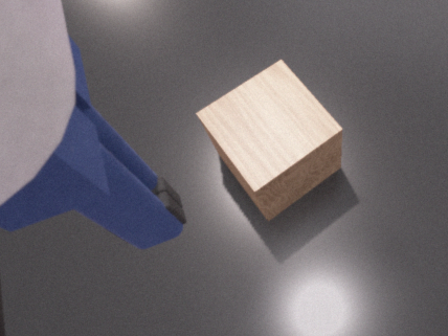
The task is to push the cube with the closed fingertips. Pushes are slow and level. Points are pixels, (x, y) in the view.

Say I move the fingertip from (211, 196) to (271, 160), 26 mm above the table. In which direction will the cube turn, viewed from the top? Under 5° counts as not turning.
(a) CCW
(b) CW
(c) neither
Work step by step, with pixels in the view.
In the view, it goes mostly right.
The center of mass is at (274, 142).
The push's line passes below the center of mass.
Pushing right, below the center of mass, turns it counterclockwise.
Answer: a
